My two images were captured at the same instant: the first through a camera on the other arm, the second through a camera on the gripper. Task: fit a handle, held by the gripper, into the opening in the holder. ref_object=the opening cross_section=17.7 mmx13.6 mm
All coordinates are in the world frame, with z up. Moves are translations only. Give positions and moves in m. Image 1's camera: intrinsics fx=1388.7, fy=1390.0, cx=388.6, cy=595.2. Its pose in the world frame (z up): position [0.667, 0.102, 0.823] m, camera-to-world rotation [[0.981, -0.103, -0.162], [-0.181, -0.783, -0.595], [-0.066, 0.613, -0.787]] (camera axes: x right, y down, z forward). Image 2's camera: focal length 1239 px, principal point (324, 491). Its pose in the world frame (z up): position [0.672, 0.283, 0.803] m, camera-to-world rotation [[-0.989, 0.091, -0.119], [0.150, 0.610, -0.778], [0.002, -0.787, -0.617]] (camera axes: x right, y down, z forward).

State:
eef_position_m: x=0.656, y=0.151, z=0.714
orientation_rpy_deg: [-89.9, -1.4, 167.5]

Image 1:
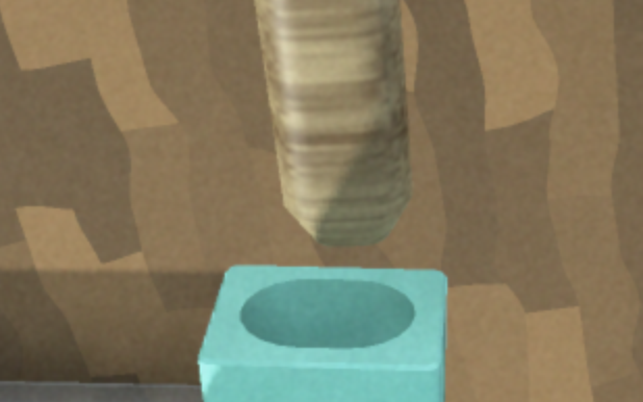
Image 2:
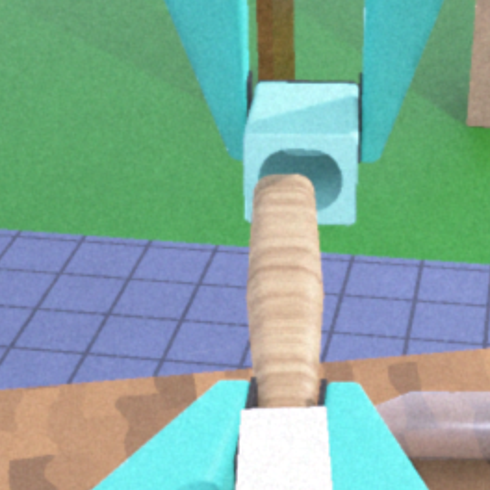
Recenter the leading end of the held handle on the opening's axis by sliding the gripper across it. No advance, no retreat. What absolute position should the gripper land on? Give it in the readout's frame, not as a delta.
x=0.653, y=0.152, z=0.712
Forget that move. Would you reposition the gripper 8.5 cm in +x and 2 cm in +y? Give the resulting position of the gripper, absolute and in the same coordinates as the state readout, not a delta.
x=0.741, y=0.171, z=0.714
